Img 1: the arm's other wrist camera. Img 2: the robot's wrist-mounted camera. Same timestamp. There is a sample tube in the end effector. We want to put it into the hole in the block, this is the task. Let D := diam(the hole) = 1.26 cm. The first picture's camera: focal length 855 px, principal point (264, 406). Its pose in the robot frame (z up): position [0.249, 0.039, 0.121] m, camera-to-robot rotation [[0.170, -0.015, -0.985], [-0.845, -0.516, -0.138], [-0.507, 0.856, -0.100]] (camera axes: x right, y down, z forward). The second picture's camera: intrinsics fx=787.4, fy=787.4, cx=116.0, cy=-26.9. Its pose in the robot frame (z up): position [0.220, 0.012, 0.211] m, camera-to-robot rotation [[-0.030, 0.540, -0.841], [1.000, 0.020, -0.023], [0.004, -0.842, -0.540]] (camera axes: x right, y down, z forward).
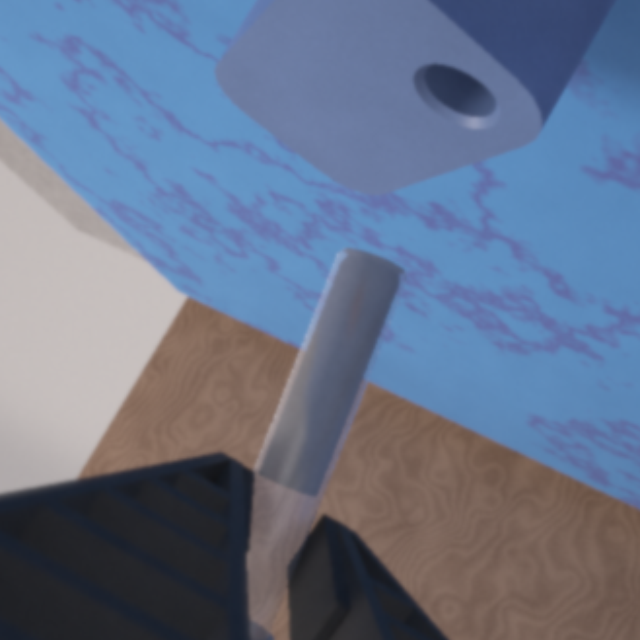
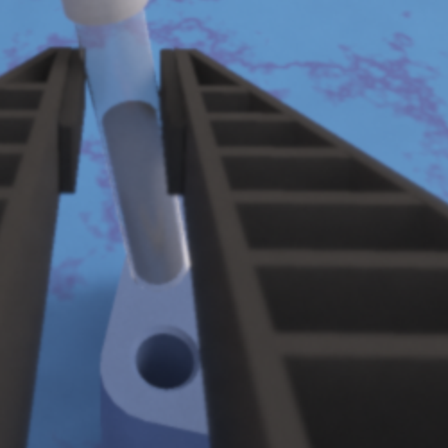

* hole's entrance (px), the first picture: (456, 97)
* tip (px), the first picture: (374, 261)
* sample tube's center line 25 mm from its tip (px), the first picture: (315, 412)
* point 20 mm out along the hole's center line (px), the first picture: (393, 203)
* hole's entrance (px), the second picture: (164, 357)
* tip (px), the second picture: (160, 269)
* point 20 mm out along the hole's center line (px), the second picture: (168, 299)
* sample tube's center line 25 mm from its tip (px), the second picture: (140, 170)
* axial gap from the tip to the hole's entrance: 29 mm
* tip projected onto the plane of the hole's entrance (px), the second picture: (155, 356)
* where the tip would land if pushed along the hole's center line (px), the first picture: (466, 104)
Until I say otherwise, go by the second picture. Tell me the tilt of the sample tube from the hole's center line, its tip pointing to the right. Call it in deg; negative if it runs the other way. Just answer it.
+10
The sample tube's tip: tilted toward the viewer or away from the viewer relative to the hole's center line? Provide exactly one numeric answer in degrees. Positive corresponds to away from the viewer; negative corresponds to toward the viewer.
-4
